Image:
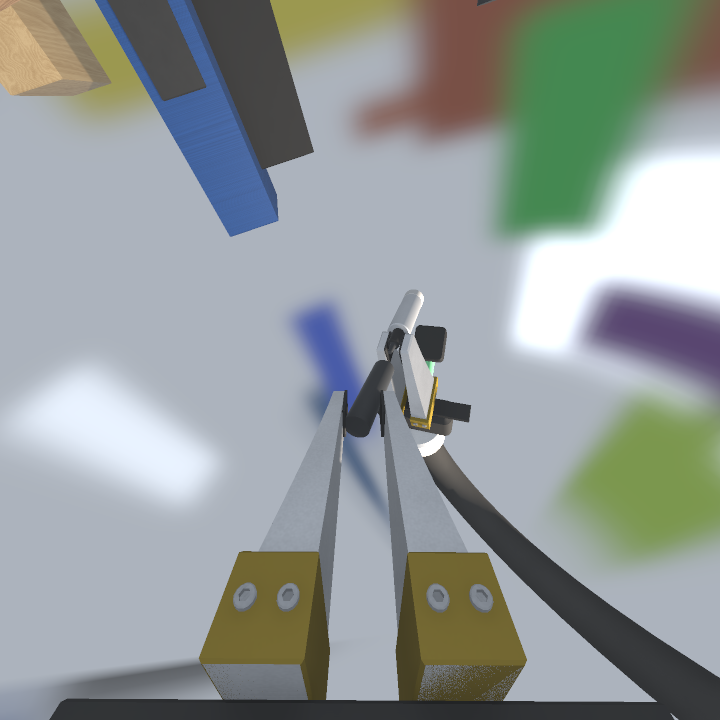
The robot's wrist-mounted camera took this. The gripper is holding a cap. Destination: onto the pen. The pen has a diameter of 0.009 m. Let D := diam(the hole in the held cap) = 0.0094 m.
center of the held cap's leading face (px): (384, 368)
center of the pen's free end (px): (389, 352)
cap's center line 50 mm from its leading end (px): (358, 422)
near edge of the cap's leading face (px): (387, 360)
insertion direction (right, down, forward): [0.33, -0.62, 0.71]
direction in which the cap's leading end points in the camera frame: [0.31, -0.49, 0.82]
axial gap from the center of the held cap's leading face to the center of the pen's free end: 13.0 mm
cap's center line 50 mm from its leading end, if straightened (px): (356, 432)
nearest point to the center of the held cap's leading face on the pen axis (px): (384, 365)
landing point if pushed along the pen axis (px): (389, 356)

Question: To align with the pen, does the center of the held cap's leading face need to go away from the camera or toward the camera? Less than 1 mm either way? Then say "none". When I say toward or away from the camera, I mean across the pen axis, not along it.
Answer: toward

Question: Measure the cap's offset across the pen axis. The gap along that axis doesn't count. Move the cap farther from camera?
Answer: No

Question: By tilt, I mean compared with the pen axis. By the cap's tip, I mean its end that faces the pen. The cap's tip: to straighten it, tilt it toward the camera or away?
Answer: Toward, by 9°.
